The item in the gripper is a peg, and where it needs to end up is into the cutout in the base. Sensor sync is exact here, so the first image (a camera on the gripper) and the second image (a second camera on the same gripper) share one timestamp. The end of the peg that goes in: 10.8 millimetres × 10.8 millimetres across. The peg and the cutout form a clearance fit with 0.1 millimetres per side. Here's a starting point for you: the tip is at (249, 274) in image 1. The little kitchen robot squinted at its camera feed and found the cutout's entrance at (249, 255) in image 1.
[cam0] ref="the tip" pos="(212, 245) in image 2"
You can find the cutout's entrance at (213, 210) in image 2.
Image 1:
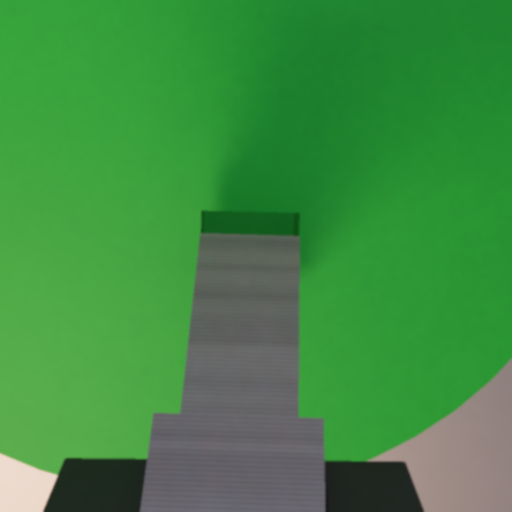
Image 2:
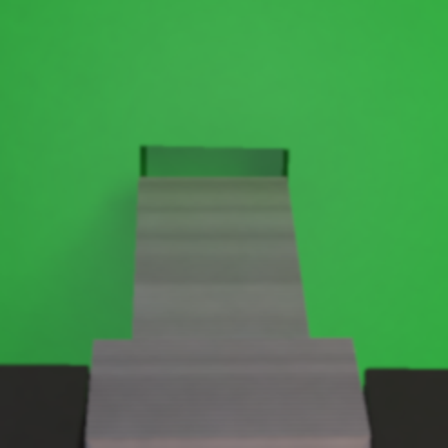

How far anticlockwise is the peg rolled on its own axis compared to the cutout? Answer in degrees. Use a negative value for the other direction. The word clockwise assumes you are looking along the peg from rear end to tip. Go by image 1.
+0.6

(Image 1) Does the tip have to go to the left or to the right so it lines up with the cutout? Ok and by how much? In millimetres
0.0 mm

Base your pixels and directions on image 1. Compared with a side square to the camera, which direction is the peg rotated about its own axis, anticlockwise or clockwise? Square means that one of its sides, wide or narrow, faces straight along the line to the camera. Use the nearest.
anticlockwise

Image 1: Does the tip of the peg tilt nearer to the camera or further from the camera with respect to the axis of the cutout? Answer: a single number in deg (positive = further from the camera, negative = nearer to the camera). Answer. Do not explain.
-9.1

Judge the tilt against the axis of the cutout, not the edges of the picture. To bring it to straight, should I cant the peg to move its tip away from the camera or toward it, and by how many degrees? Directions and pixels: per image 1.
Tip away from the camera, 9.1°

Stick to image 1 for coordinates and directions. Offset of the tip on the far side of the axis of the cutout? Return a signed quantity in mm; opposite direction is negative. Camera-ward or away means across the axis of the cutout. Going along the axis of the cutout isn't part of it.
-0.1

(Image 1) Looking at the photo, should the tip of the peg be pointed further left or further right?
It should be pointed further left.
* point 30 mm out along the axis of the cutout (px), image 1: (249, 405)
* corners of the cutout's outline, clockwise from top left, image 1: (201, 210), (299, 212), (295, 298), (200, 296)
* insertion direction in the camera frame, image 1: [-0.01, -0.44, 0.90]
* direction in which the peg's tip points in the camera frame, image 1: [0.02, -0.57, 0.82]
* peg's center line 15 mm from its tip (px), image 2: (216, 337)
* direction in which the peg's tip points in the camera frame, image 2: [-0.05, -0.29, 0.96]
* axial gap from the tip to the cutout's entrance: 4.6 mm
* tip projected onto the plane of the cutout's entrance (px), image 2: (213, 211)
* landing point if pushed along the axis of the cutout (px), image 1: (249, 254)
